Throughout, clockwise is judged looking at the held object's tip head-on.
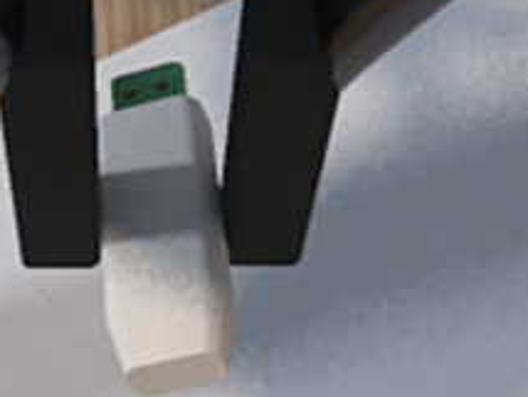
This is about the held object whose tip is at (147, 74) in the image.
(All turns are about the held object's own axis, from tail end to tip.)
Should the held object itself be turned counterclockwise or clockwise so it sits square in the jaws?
Counterclockwise
